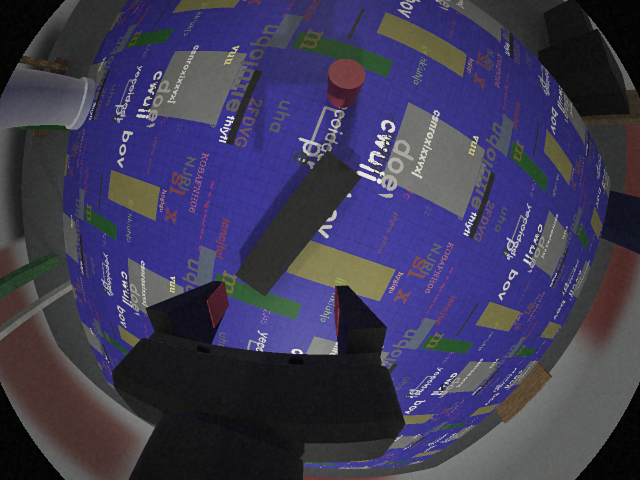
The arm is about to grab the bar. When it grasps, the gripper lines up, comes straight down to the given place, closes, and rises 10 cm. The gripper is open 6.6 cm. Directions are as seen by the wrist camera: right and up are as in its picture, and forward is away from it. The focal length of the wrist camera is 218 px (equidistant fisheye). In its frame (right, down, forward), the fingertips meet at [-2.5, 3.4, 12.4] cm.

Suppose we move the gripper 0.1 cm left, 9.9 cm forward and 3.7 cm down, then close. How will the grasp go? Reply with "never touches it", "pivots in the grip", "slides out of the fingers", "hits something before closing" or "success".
never touches it
